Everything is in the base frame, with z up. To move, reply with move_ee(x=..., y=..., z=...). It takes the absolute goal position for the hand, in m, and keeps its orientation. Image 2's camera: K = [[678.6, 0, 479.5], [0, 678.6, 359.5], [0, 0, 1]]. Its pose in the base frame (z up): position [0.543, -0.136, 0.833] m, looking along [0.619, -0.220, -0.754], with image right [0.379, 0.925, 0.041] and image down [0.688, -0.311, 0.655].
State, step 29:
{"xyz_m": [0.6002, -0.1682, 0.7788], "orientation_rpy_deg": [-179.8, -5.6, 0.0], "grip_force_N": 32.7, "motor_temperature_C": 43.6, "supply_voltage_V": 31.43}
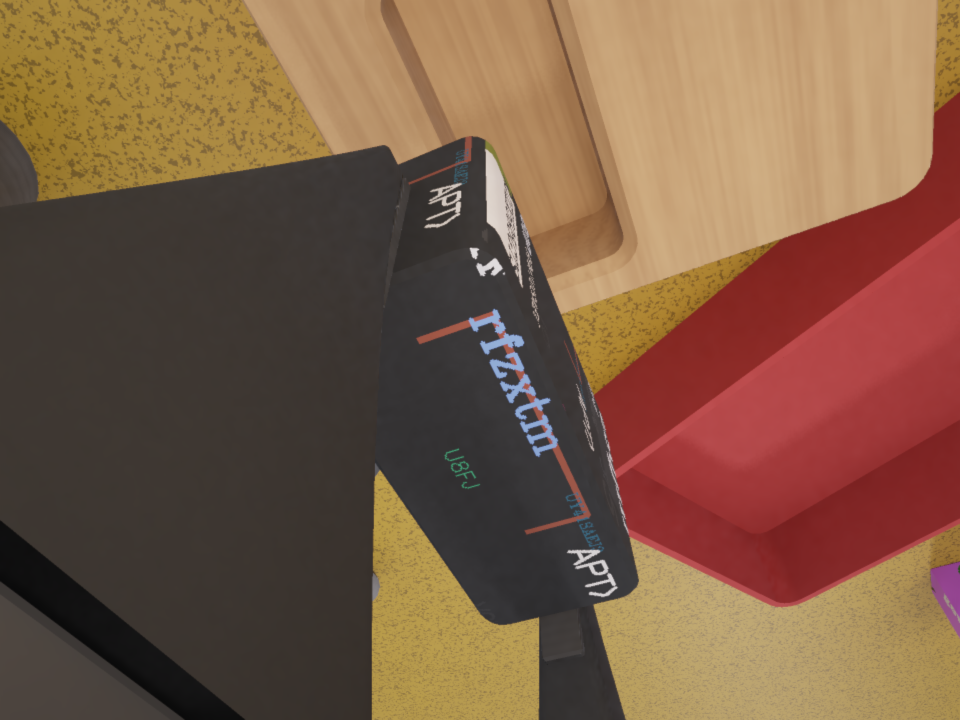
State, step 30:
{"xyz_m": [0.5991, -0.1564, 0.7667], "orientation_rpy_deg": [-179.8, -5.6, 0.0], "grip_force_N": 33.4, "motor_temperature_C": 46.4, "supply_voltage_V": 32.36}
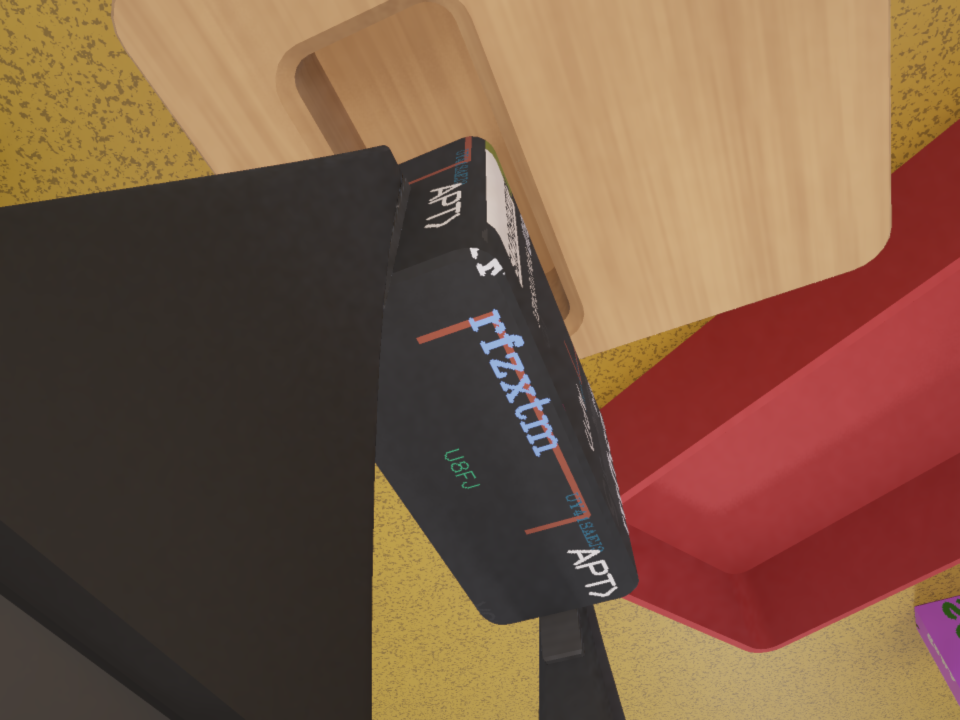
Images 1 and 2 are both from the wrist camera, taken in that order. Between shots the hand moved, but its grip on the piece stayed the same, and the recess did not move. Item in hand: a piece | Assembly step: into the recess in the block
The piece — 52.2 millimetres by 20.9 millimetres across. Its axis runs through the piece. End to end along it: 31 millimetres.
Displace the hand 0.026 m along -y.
move_ee(x=0.5991, y=-0.1824, z=0.7667)
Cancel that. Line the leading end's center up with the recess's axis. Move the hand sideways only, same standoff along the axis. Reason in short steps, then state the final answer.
Now at [0.5991, -0.1564, 0.7667]
Move by [-0.0125, -0.0001, 0.0000]
x: 0.5991 - 0.0125 = 0.5866
y: -0.1564 - 0.0001 = -0.1565
z: 0.7667 + 0.0000 = 0.7667
=> move_ee(x=0.5866, y=-0.1565, z=0.7667)
